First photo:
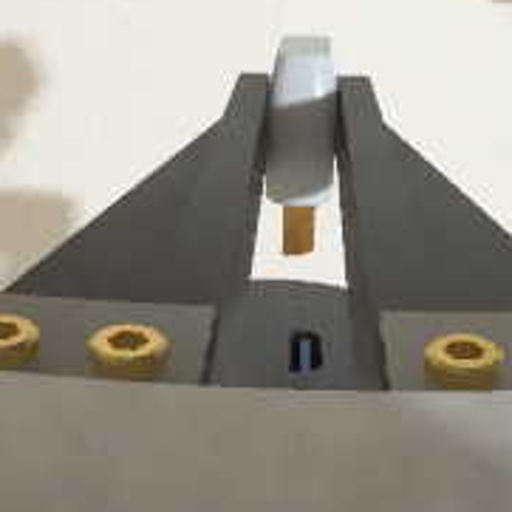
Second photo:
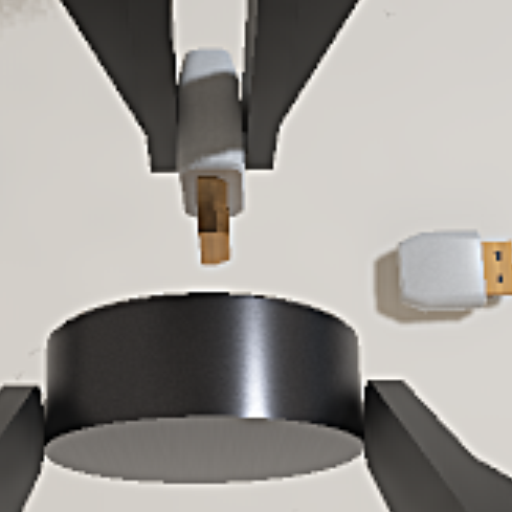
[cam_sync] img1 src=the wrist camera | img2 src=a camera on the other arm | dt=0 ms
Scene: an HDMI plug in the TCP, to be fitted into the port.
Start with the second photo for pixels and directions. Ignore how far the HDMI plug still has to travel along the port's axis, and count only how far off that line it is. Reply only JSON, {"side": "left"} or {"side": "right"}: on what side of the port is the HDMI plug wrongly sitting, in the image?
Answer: {"side": "left"}
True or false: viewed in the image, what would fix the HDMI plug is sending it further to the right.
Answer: True
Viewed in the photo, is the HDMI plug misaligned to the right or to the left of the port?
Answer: Left
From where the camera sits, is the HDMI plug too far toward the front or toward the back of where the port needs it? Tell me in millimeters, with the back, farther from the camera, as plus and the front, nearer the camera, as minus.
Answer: +7 mm
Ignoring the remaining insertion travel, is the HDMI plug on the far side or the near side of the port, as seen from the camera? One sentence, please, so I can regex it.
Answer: It is on the far side.
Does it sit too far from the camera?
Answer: Yes.
